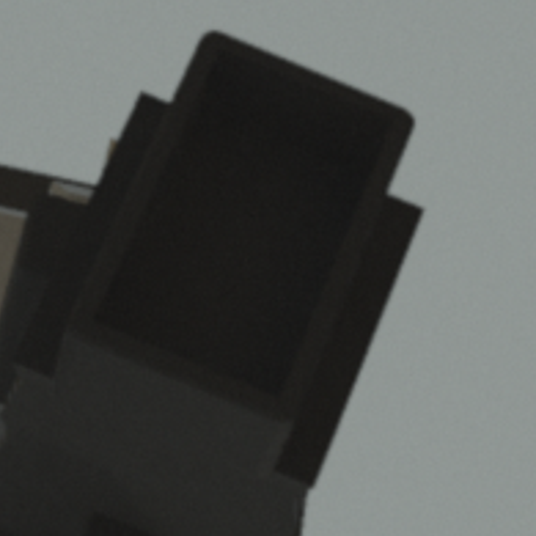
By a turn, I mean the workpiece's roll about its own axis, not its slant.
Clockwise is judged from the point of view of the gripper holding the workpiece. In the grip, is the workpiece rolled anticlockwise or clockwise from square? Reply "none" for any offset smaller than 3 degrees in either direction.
Anticlockwise
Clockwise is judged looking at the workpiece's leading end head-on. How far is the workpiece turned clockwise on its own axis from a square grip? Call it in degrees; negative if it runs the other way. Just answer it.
13
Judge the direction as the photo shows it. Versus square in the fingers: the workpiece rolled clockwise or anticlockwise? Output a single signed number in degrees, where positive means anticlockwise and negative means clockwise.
-13
